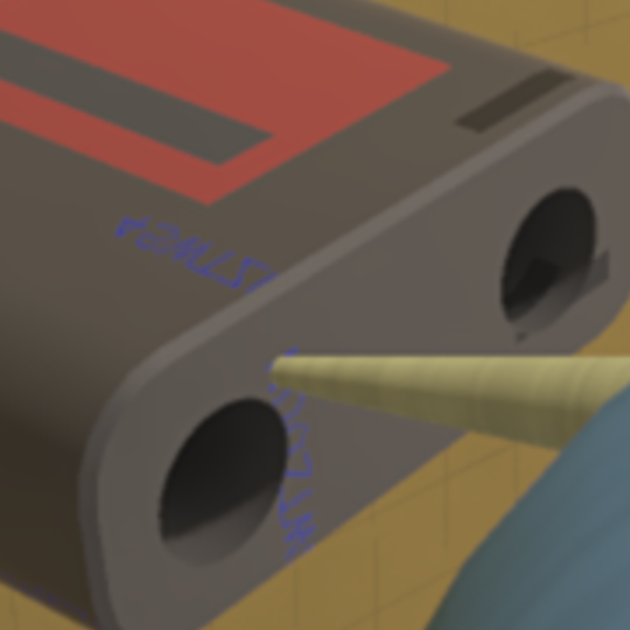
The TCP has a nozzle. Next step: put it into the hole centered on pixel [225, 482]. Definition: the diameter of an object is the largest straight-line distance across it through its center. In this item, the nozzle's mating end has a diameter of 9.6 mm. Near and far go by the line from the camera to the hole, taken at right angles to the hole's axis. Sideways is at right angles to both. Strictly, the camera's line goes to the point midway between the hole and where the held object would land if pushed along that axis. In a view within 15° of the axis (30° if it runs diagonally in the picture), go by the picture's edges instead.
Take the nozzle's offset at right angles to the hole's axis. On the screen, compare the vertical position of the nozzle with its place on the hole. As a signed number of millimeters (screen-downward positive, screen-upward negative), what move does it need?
+7.8 mm

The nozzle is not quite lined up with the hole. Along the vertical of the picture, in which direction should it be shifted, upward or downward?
Downward

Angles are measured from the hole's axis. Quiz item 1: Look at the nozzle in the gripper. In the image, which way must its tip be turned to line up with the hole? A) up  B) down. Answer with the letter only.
A

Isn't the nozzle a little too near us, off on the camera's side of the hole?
Yes
